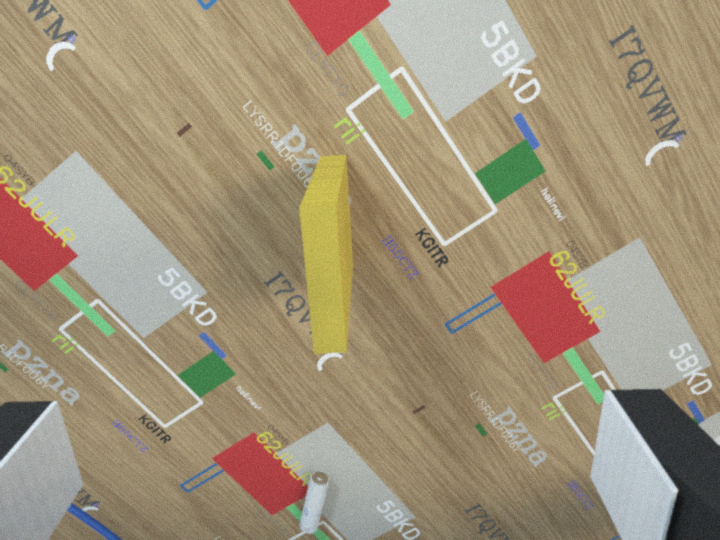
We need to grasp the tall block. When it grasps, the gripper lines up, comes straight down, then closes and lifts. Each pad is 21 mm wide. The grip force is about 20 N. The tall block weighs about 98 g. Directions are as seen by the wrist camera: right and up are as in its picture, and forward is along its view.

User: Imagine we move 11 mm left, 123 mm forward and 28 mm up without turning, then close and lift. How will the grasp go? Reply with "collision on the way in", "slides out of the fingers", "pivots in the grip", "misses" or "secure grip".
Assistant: misses

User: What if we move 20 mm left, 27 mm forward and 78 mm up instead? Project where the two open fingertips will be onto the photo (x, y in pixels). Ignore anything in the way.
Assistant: (51, 104) and (470, 89)

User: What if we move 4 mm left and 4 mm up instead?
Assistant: (50, 426) and (575, 416)
